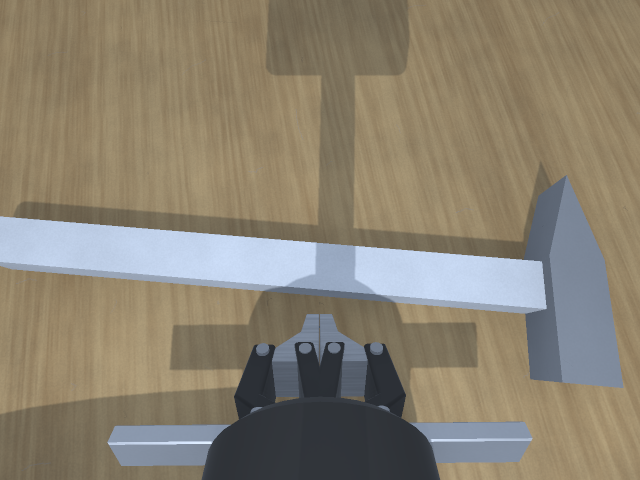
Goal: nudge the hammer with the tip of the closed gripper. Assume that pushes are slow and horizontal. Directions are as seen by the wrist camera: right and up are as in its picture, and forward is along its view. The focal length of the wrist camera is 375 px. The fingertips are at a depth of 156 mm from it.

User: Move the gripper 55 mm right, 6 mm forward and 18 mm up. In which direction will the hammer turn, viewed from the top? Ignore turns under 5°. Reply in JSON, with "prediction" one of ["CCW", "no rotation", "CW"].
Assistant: {"prediction": "CW"}

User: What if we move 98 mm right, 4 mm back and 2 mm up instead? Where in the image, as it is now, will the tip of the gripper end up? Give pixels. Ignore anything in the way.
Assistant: [560, 328]

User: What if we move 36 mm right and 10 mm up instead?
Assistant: [406, 308]

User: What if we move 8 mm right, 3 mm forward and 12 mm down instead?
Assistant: [337, 357]

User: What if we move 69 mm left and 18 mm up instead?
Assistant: [154, 288]
